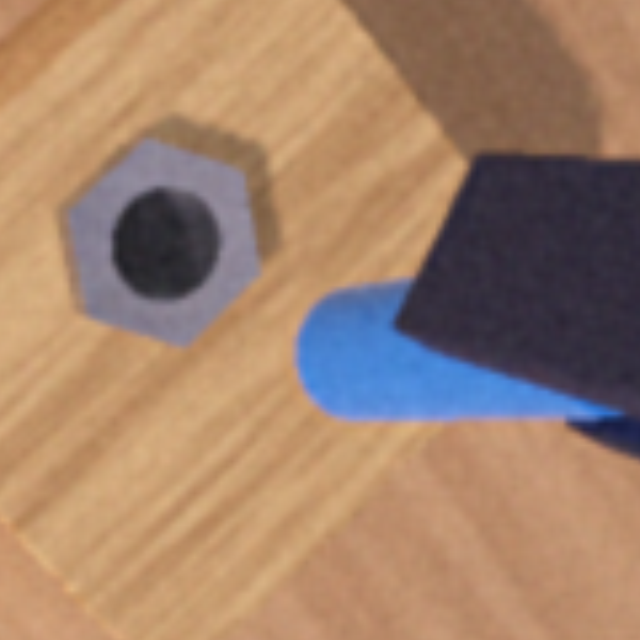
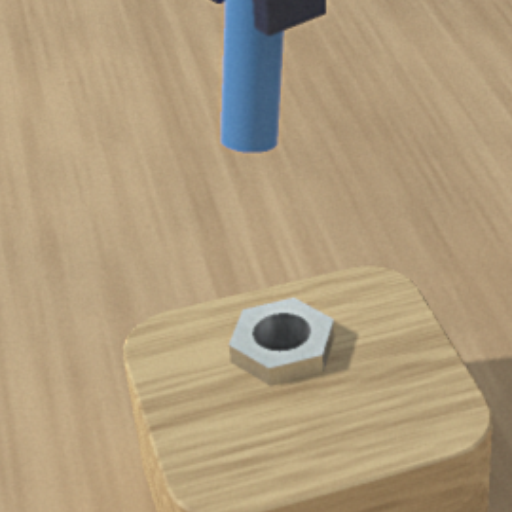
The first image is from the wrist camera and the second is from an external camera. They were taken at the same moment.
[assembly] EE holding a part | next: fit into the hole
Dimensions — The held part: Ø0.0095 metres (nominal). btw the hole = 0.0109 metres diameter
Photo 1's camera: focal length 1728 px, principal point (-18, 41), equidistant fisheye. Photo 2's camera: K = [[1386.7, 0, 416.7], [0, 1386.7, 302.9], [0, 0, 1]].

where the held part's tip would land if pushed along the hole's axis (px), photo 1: (150, 278)
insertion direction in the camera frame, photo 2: [0.00, 0.77, 0.64]
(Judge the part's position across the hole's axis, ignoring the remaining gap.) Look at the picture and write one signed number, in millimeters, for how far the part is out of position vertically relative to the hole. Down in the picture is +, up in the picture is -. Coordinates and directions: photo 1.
+3.5 mm
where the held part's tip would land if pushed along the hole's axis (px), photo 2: (267, 340)
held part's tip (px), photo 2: (249, 141)
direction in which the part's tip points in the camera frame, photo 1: [-0.27, 0.20, 0.94]
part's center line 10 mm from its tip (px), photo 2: (251, 84)
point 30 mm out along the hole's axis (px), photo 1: (296, 283)
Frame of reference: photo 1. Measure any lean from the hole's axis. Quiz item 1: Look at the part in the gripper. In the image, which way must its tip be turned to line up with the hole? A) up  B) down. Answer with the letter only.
A
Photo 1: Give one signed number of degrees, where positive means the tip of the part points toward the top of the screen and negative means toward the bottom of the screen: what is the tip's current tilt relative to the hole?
-11.1
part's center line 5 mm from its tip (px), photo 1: (390, 350)
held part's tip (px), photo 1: (356, 353)
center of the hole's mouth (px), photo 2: (281, 331)
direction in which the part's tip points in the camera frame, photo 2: [-0.10, 0.86, 0.50]
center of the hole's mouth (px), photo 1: (166, 244)
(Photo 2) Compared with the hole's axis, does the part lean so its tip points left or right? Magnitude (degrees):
7.0° left
